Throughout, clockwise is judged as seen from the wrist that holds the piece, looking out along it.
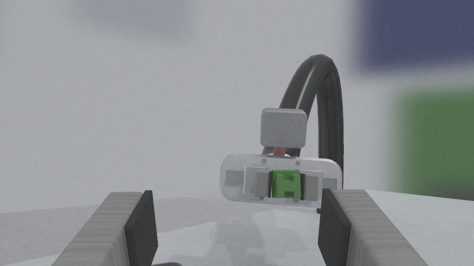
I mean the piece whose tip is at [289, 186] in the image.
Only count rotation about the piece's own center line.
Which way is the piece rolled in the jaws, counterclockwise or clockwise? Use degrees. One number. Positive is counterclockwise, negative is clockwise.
-4
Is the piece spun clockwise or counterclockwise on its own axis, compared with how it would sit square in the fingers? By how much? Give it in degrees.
clockwise, 4°
